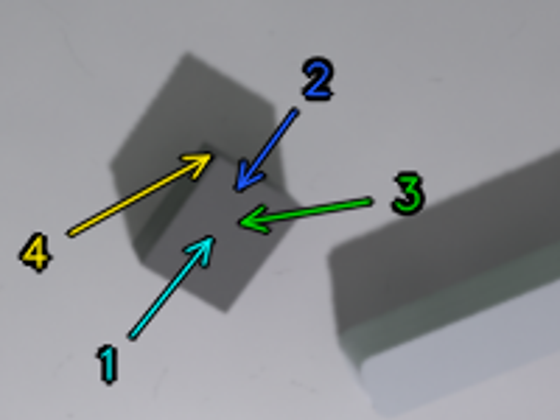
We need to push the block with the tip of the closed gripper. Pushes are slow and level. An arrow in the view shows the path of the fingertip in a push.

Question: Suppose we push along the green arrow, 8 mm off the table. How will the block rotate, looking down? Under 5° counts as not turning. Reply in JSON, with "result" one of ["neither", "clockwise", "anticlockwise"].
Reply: {"result": "anticlockwise"}
